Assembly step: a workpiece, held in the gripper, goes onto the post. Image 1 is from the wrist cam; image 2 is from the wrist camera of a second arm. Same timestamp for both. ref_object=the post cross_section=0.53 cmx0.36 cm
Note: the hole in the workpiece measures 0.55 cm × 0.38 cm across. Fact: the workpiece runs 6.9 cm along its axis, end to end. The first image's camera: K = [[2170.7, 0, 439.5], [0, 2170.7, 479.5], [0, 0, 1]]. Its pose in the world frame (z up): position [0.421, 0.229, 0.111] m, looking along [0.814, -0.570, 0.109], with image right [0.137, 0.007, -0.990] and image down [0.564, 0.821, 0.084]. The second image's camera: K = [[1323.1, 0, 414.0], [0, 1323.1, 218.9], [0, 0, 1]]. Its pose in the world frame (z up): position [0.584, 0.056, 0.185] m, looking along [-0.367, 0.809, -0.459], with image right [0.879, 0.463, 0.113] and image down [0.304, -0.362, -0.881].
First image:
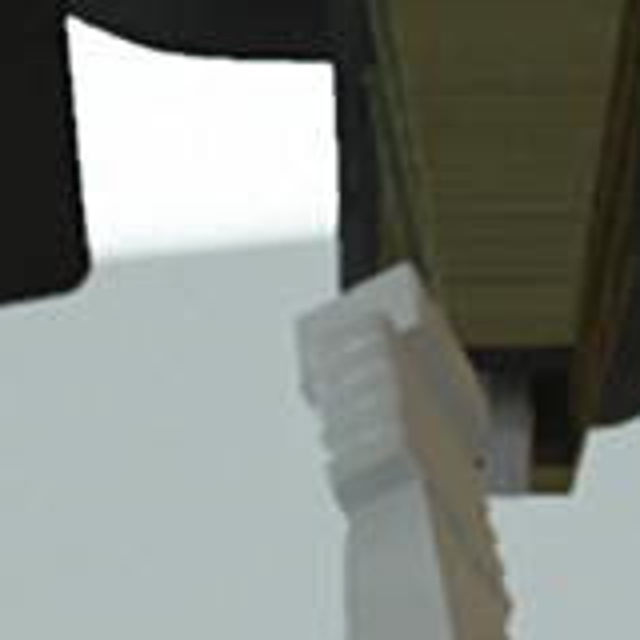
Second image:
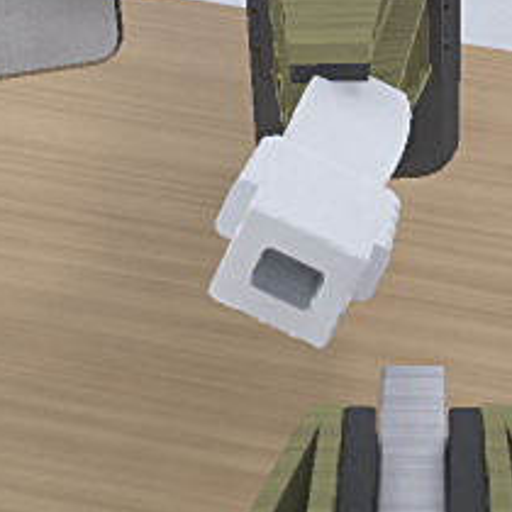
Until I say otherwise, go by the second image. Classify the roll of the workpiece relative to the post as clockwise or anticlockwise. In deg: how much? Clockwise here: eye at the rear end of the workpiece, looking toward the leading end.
Anticlockwise, 26°
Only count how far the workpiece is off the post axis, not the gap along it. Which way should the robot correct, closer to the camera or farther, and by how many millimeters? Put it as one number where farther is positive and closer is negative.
+7 mm
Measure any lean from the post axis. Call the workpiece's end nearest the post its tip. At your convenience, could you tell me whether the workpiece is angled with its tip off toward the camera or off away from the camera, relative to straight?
Toward
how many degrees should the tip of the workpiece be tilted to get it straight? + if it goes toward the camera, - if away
-7°
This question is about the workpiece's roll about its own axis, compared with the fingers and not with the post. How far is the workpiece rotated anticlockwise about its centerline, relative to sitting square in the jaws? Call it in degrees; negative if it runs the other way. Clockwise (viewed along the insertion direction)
27
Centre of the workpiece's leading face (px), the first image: (386, 350)
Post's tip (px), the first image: (506, 467)
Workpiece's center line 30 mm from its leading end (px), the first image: (430, 593)
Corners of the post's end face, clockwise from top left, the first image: (481, 434), (531, 434), (531, 499), (481, 499)
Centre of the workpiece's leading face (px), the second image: (287, 279)
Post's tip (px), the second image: (412, 381)
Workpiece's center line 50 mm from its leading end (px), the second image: (349, 127)
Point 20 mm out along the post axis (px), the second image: (413, 268)
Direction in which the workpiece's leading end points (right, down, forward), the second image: [-0.05, 0.31, -0.95]
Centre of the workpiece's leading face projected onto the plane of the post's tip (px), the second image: (284, 293)
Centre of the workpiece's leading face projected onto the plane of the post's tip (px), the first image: (388, 336)
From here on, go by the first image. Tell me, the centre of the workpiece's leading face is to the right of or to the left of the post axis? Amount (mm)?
Left, 9 mm
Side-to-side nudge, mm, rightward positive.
9 mm
